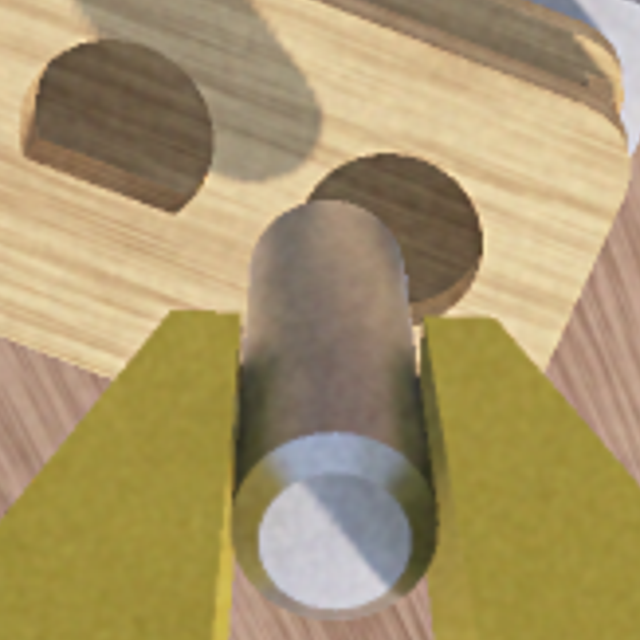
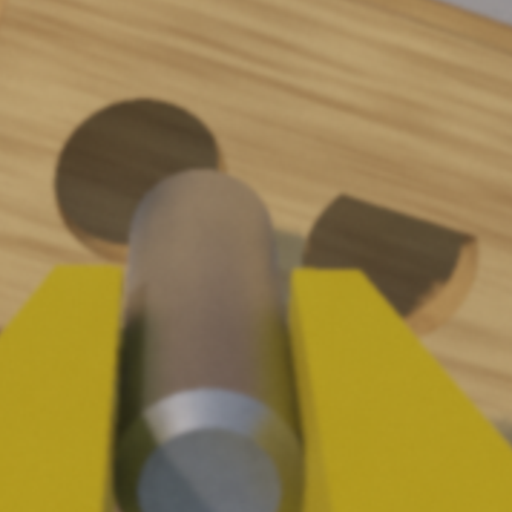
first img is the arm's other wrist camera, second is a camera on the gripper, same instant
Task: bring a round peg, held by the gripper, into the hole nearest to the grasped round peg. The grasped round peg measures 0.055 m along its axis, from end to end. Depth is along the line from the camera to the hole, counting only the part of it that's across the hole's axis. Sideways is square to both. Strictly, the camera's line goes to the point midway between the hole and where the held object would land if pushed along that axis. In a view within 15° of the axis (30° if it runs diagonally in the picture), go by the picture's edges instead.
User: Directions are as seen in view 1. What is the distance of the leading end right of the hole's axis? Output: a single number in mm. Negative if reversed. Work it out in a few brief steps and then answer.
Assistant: Leading end at [326, 266], hole at [389, 242]
Gap along the axis ≈ 11.8 mm
Pushed straight in, it lands at [339, 224]
Its miss has a component of 52.7 px left
Scale that way ≈ 10.22 px/mm
Offset = 52.7 / 10.22 = 5.2 mm
=> -5.2
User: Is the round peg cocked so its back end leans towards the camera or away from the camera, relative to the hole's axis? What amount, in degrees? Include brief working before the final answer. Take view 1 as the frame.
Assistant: Leading end at [326, 266]
50 mm back along its center line: [333, 506]
If it were straight, that would be at [247, 520]
The difference has a component of 34.3 px towards the camera
At about 12.67 px/mm, that's 34.3 / 12.67 = 2.7 mm
Its back end leans asin(2.7 / 50) = 3° that way, so its leading end points away from the camera
=> Towards, 3°
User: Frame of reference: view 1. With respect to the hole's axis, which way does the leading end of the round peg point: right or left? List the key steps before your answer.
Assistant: Leading end at [326, 266]
50 mm back along its center line: [333, 506]
If it were straight, that would be at [247, 520]
The difference has a component of 79.7 px right
At about 14.39 px/mm, that's 79.7 / 14.39 = 5.5 mm
Its back end leans asin(5.5 / 50) = 6° that way, so its leading end points left
=> Left
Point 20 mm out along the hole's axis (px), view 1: [371, 319]
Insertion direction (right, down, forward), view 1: [0.13, -0.37, 0.92]
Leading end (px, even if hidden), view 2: [201, 231]
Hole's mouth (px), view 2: [140, 183]
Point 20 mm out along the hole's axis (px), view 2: [161, 243]
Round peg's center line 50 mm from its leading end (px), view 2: [208, 457]
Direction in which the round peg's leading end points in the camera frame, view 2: [0.01, -0.35, 0.94]
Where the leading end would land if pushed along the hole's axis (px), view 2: [187, 196]
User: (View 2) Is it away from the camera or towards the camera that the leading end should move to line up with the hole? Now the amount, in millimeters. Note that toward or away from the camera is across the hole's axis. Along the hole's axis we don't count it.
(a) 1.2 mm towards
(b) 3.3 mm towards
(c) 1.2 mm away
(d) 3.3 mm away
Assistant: b
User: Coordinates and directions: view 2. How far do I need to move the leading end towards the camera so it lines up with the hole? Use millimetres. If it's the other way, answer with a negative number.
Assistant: 3.3
